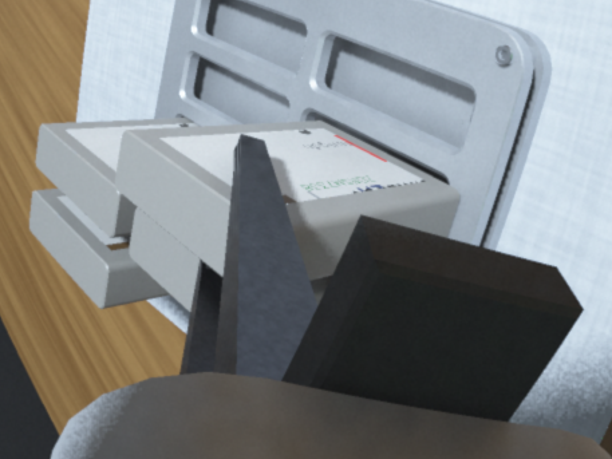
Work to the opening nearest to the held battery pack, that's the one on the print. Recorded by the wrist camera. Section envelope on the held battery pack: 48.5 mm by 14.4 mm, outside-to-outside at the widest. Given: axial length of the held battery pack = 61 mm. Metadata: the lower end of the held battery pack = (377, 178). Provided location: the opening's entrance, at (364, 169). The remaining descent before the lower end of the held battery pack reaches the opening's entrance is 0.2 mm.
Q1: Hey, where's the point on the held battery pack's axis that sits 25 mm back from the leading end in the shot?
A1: (308, 188)
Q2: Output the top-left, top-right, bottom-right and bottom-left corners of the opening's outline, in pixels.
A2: (305, 109), (449, 180), (430, 238), (293, 160)
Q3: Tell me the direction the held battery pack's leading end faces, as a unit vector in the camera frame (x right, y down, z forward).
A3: [0.77, -0.04, 0.64]
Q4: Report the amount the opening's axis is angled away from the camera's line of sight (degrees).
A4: 40°
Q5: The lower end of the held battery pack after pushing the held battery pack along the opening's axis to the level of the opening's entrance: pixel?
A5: (378, 178)
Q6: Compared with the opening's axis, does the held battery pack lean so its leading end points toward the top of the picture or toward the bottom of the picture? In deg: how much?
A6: 0°
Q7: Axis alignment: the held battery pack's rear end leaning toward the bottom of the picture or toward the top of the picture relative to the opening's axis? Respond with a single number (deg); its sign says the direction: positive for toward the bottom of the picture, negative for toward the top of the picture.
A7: 0
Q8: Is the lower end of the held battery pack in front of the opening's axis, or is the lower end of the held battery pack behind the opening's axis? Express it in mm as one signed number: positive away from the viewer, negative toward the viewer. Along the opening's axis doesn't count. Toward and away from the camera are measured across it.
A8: -4.1
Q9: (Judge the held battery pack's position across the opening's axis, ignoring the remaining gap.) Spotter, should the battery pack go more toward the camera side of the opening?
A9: No
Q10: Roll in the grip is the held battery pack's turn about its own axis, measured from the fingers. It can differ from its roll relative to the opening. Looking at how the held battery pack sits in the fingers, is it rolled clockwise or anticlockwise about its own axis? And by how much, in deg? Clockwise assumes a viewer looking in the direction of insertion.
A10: Anticlockwise, 8°
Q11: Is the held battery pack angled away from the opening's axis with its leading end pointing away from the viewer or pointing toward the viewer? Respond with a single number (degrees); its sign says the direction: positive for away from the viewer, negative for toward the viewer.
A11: 0
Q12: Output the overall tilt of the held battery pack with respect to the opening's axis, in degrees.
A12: 0°
